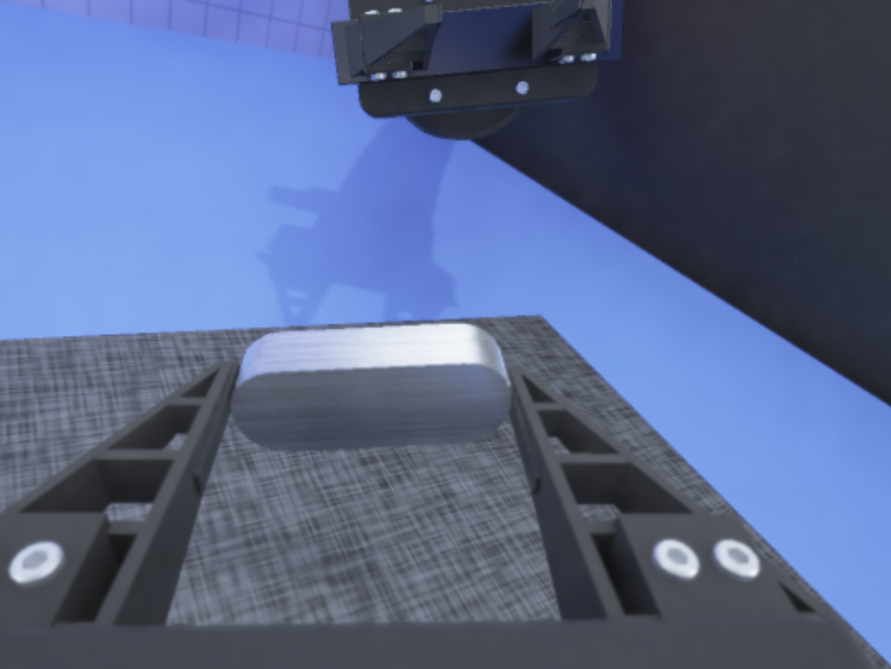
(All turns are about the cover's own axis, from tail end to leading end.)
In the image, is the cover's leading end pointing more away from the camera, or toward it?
away
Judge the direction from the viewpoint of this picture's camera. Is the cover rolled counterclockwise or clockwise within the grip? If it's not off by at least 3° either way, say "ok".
counterclockwise
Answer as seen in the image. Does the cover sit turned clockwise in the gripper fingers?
no
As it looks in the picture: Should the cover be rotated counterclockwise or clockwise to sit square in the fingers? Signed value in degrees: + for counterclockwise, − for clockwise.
-5
